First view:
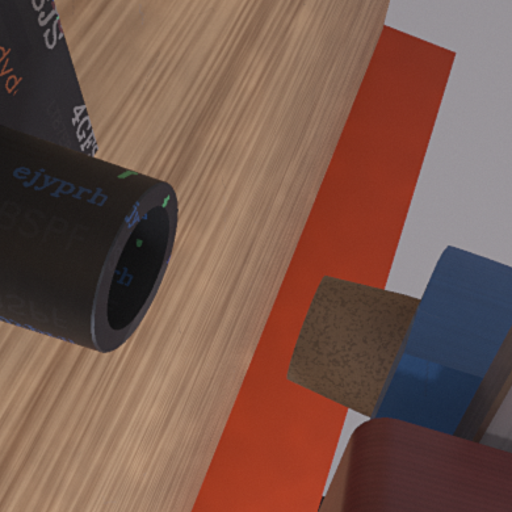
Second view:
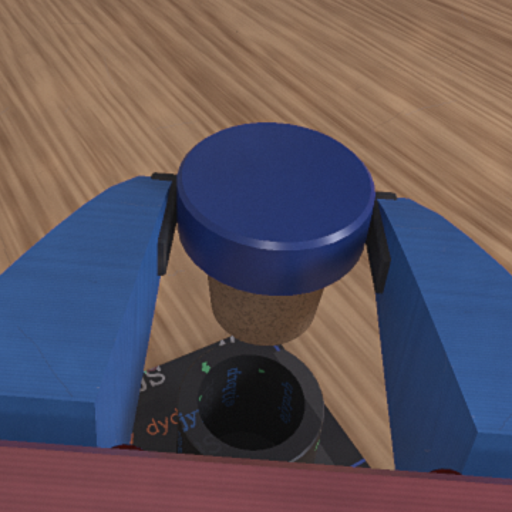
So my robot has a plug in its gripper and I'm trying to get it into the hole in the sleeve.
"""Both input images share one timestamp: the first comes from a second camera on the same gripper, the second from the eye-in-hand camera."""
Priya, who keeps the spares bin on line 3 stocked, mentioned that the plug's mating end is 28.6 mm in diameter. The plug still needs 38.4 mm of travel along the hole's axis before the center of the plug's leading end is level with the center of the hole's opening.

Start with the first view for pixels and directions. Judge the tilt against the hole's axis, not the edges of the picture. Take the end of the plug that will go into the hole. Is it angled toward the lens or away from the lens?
Away from the lens
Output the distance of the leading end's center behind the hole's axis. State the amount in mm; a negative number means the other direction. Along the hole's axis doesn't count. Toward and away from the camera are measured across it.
-1
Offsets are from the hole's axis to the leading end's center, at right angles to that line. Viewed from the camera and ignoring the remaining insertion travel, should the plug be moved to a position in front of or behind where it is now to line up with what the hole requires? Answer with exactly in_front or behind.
behind
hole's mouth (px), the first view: (140,268)
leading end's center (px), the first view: (306,326)
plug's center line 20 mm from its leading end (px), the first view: (390,356)
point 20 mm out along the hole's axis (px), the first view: (229,297)
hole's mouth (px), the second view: (251,399)
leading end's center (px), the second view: (263,301)
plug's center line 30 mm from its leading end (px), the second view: (273,204)
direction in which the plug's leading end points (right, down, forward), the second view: [-0.06, 0.82, 0.57]
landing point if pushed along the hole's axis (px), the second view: (251,403)
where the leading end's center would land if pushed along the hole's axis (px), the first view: (138,271)
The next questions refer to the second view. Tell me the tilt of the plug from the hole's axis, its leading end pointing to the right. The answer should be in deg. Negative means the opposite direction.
0
